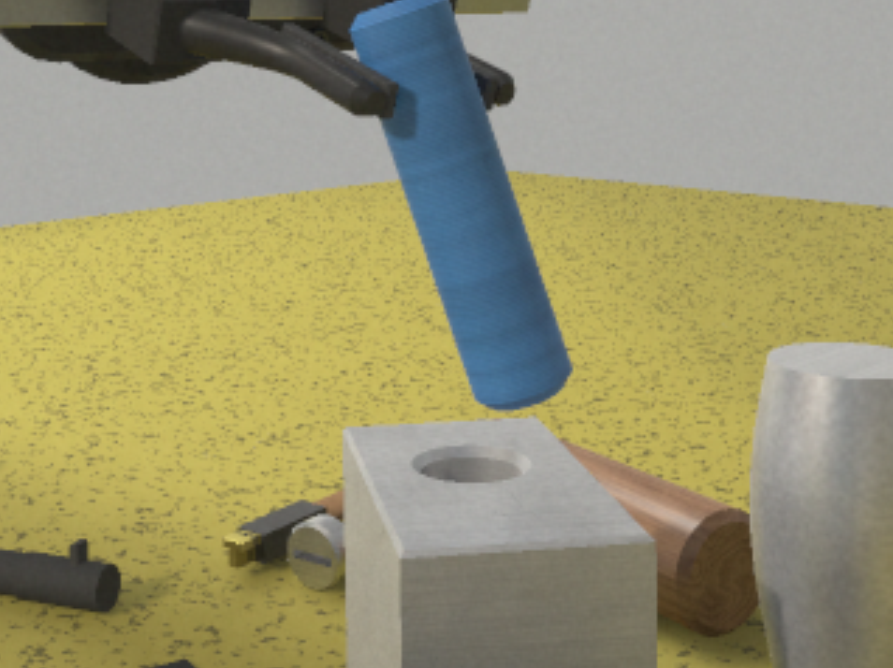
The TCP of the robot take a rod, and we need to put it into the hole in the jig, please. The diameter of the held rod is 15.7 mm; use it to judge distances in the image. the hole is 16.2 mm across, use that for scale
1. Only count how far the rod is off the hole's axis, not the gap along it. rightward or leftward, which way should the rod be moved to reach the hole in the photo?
leftward

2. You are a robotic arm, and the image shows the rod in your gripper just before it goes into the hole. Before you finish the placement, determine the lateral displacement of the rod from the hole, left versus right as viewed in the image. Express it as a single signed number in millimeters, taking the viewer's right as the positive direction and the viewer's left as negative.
+9 mm

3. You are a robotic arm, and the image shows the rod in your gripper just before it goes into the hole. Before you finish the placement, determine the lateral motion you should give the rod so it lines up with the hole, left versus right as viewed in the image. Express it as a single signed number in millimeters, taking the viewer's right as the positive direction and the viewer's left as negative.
-9 mm

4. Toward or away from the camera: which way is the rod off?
Toward the camera

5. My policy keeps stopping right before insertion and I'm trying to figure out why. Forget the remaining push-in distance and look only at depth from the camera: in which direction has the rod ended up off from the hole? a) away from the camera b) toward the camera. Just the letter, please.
b

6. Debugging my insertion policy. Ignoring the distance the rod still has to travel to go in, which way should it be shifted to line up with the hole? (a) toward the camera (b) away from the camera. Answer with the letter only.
b

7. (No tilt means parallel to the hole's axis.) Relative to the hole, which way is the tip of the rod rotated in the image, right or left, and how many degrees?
Right, 17 degrees

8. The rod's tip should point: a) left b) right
a

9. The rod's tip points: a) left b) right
b

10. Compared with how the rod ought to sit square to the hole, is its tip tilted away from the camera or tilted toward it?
Away from the camera
